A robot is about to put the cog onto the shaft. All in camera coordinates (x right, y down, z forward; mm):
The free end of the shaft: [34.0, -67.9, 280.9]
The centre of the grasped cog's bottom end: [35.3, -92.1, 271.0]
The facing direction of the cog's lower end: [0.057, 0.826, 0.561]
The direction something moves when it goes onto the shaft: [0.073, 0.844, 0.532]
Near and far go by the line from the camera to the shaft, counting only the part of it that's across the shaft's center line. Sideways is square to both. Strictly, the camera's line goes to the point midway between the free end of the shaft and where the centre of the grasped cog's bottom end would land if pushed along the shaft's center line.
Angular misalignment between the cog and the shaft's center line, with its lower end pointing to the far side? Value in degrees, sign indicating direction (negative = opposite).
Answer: 2
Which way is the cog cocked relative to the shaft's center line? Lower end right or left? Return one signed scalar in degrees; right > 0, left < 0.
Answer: -1
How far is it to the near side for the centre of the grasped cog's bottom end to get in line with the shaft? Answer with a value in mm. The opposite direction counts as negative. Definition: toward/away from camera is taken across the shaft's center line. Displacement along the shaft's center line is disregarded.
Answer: 5
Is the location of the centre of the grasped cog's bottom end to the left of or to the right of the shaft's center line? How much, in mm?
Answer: Right, 3 mm
